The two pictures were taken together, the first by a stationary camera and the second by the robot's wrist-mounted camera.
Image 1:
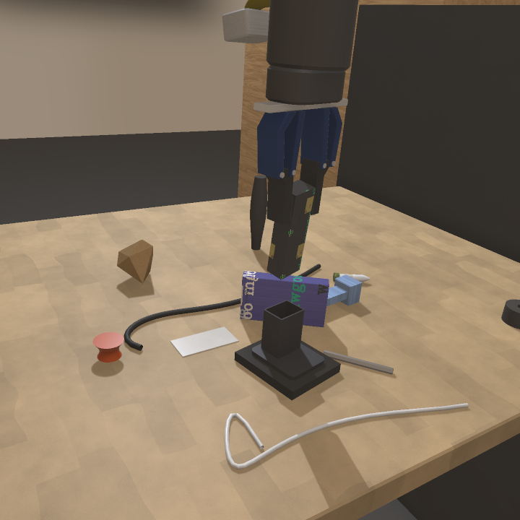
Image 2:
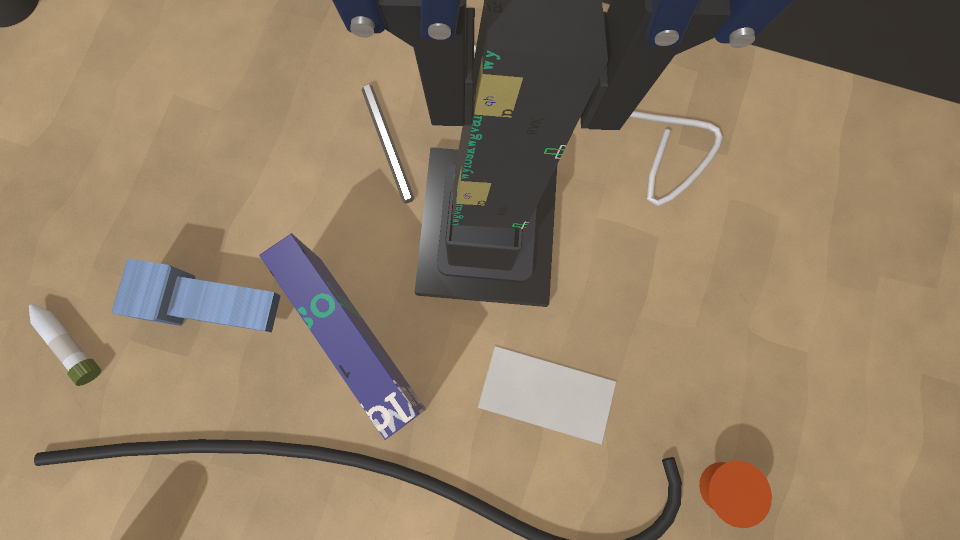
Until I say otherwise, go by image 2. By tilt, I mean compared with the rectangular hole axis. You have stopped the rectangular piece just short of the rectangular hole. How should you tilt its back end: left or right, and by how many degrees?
Left, 4°
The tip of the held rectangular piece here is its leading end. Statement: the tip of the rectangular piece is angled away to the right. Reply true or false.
false
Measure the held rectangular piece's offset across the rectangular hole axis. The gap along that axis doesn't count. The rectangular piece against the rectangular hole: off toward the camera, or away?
toward the camera
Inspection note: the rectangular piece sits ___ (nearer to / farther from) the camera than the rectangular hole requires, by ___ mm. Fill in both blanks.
Nearer to, 6.4 mm
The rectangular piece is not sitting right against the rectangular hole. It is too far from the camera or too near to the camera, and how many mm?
Too near to the camera, by 6.4 mm.
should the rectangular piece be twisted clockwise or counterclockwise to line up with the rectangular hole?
clockwise
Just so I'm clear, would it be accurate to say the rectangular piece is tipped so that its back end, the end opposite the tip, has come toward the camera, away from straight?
No
